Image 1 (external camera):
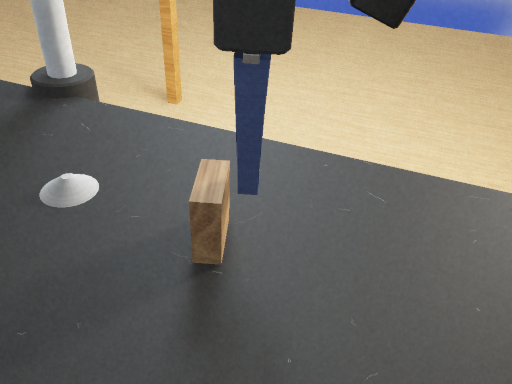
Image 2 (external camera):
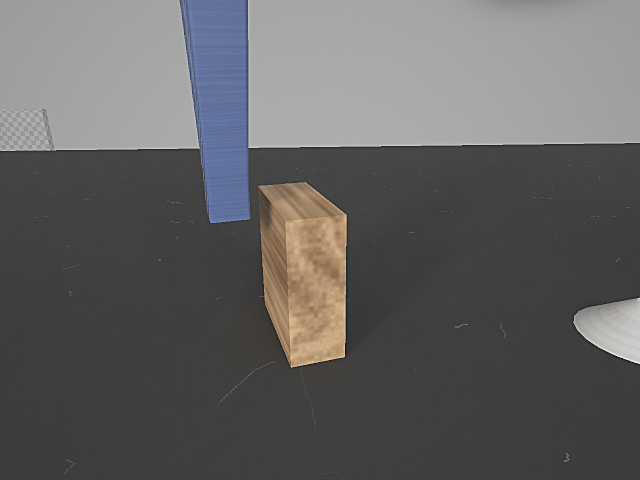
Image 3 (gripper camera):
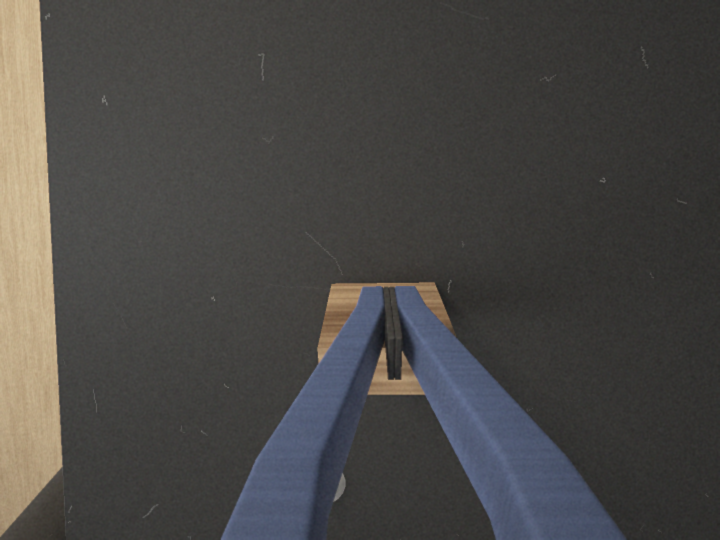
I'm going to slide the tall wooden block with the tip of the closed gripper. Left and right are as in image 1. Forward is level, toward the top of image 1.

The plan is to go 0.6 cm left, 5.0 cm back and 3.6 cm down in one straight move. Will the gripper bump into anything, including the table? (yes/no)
no
